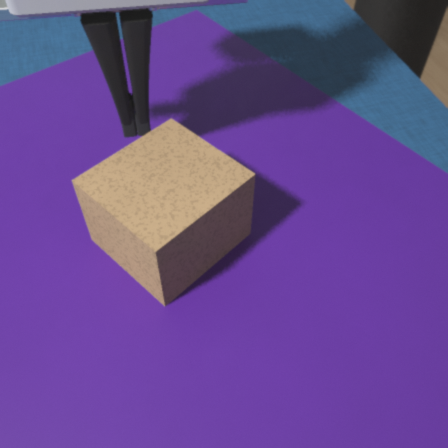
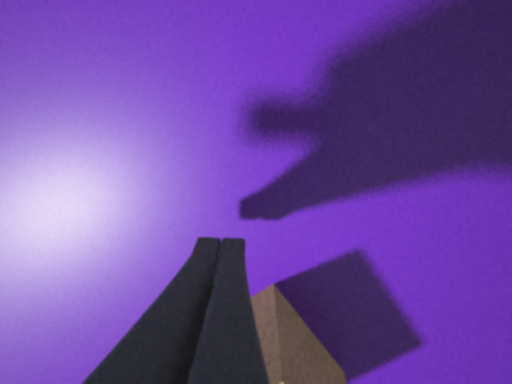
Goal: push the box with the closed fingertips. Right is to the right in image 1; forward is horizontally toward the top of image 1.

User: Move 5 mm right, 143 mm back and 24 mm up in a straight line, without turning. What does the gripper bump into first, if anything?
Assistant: The box
